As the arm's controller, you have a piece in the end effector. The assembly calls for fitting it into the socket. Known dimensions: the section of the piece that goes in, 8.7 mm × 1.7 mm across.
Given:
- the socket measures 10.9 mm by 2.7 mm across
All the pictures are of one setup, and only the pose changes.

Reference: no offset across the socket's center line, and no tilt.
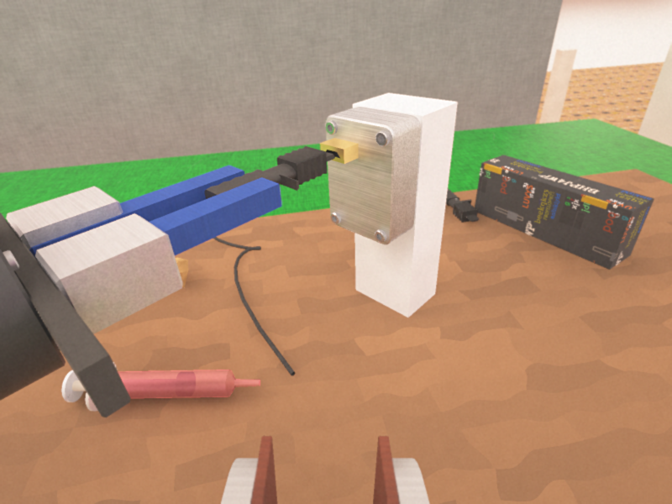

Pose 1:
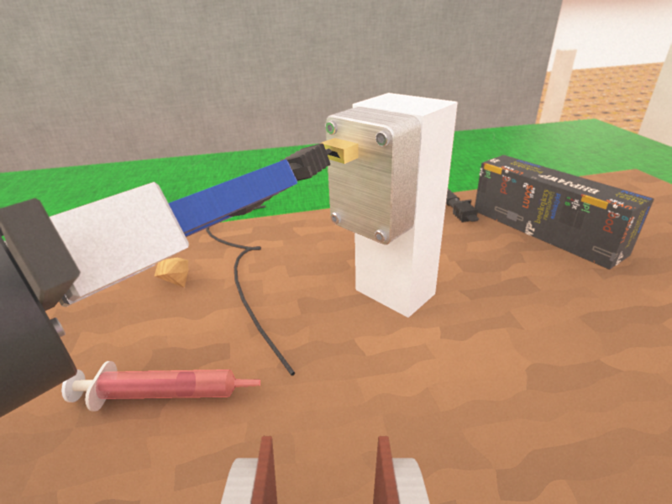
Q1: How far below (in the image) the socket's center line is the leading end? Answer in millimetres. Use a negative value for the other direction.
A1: -2.2
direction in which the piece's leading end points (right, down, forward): [0.52, -0.49, 0.69]

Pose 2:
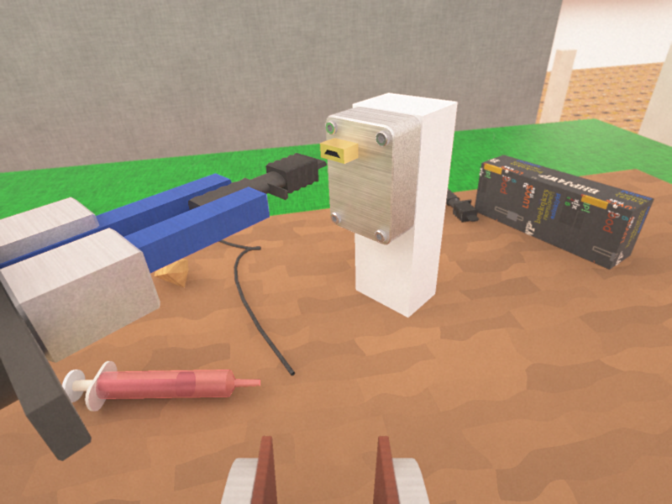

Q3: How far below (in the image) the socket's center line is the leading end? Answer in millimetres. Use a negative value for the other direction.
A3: 1.5
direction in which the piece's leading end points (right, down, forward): [0.70, -0.42, 0.58]

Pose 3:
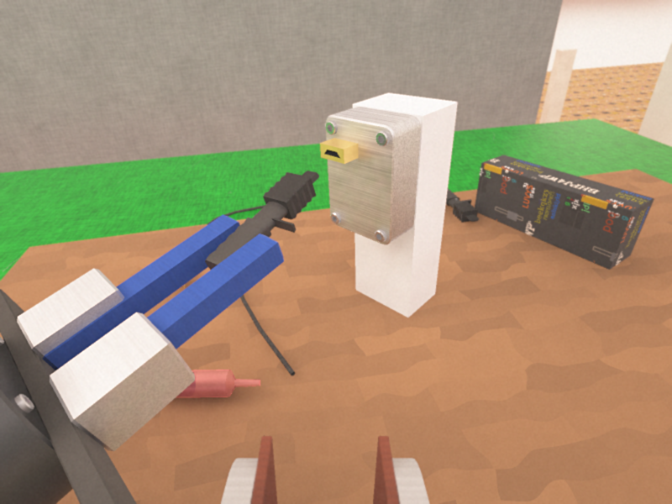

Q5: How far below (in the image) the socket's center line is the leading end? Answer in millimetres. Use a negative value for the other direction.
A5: 4.7
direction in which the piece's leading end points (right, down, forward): [0.55, -0.67, 0.50]

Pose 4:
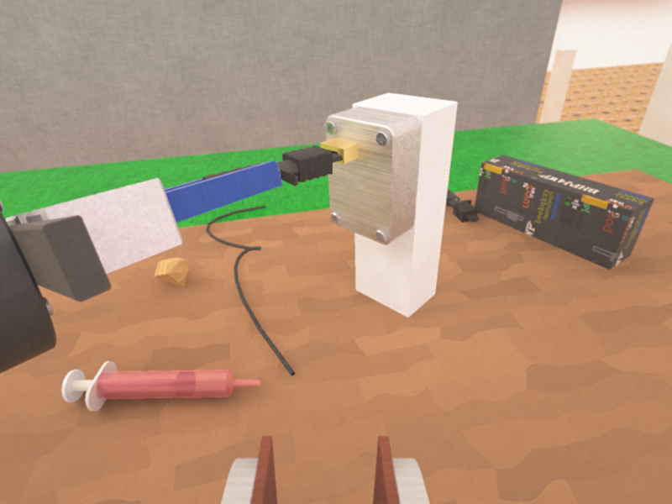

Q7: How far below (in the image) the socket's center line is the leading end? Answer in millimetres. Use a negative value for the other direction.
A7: 2.1
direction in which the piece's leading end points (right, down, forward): [0.78, -0.32, 0.53]

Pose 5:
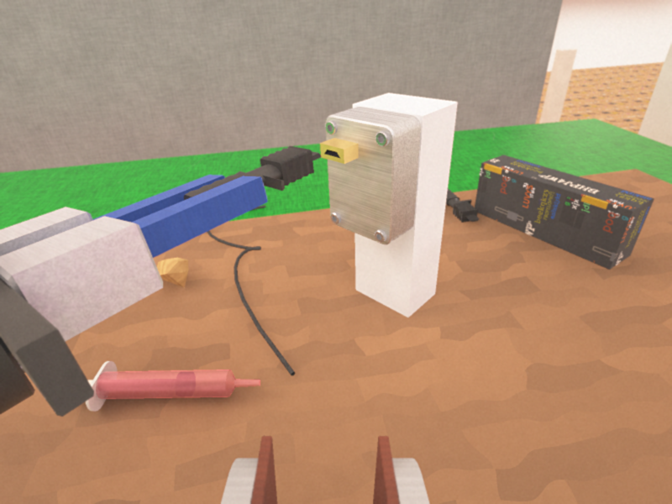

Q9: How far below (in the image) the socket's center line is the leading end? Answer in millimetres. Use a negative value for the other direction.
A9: -2.6
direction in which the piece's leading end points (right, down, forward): [0.67, -0.44, 0.60]
